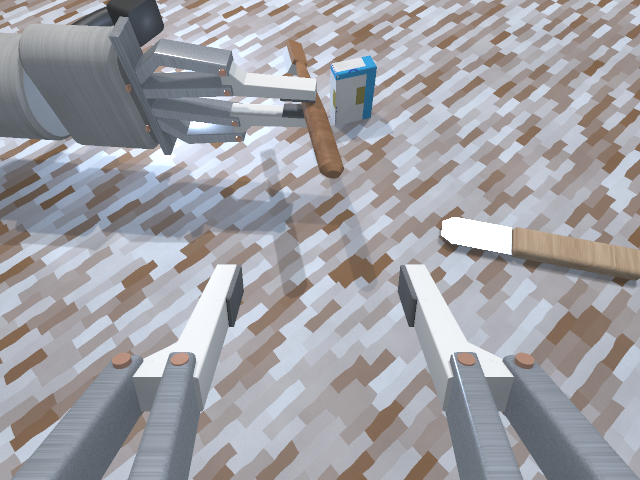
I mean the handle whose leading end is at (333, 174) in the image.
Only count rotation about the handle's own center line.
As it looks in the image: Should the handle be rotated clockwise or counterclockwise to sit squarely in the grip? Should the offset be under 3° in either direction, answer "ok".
counterclockwise
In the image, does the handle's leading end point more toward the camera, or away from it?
toward
